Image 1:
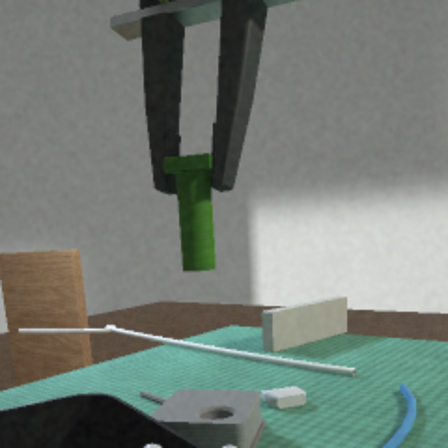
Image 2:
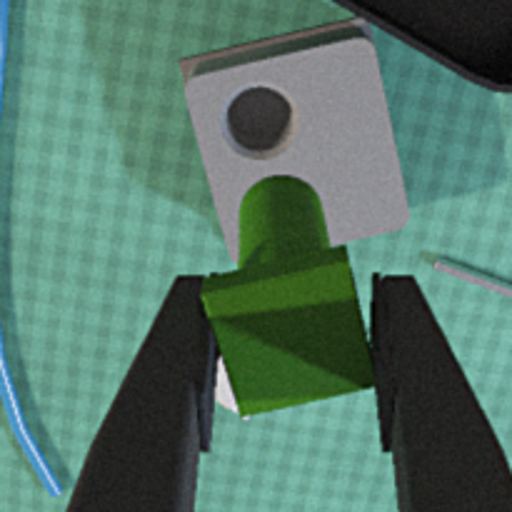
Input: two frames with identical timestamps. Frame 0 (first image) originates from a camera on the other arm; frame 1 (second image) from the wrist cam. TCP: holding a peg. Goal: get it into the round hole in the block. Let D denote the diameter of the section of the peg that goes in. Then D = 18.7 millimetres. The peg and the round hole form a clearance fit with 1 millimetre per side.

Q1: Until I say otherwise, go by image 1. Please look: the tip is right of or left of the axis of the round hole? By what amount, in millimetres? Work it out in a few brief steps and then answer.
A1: Tip at (199, 270), round hole at (216, 412)
Gap along the axis ≈ 85.1 mm
Pushed straight in, it lands at (208, 413)
Its miss has a component of 7.5 px left
Scale that way ≈ 1.66 px/mm
Offset = 7.5 / 1.66 = 4.5 mm
Final answer: Left, 4.5 mm
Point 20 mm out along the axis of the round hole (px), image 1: (214, 380)
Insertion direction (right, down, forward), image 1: [0.07, 0.97, 0.24]
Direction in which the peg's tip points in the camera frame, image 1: [0.07, 0.97, 0.24]
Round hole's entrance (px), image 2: (259, 121)
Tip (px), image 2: (281, 214)
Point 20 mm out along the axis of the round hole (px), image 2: (260, 140)
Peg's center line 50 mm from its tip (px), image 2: (290, 317)
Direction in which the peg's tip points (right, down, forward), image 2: [-0.08, -0.33, 0.94]
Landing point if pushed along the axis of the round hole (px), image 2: (272, 113)
